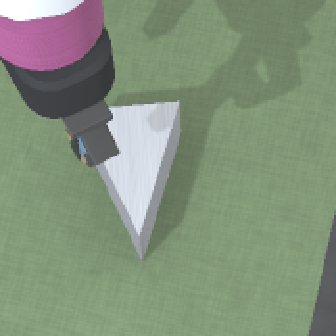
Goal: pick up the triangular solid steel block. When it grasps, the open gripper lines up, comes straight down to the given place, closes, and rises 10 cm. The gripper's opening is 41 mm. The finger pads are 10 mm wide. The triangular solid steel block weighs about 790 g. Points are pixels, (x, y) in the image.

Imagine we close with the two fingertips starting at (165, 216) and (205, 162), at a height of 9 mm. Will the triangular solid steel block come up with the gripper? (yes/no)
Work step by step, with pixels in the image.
Way in: a finger hits the triangular solid steel block at (147, 201).
Answer: no
